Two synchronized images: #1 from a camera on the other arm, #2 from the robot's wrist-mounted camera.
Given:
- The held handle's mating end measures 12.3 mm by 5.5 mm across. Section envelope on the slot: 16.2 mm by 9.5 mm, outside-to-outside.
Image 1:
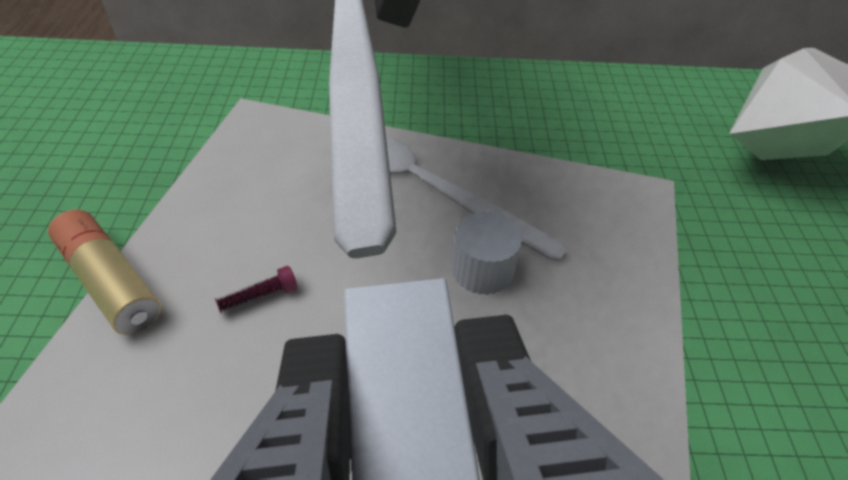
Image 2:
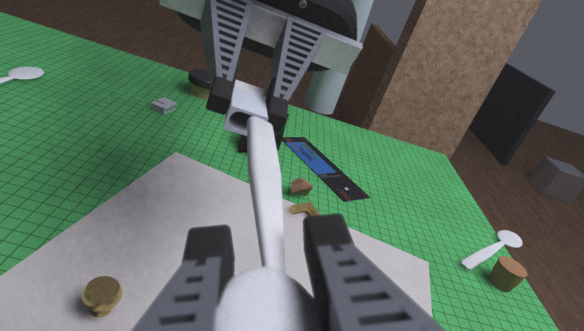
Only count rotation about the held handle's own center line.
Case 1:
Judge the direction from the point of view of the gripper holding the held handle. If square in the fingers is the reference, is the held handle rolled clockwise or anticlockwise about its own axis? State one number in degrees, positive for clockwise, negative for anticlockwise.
29.7

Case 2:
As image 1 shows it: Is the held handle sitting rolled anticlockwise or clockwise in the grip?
Anticlockwise

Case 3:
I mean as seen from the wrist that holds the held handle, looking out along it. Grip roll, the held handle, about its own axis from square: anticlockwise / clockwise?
Clockwise
